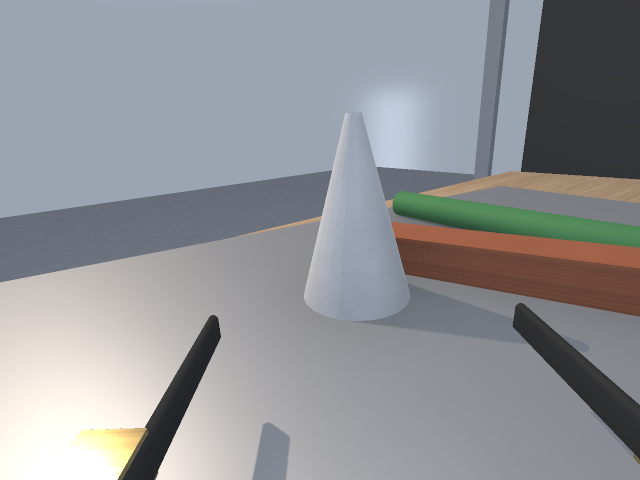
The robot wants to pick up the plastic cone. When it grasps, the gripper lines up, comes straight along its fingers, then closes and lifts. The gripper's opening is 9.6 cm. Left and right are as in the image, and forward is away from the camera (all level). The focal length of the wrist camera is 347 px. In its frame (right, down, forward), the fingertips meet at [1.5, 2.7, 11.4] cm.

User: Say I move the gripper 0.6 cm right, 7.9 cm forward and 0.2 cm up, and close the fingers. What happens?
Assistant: It's held firmly, and lifts cleanly.

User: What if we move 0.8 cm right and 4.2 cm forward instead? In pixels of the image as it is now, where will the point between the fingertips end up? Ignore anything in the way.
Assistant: [371, 269]

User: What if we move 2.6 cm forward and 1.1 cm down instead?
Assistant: [357, 310]

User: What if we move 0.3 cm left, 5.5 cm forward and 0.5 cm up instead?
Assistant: [345, 250]
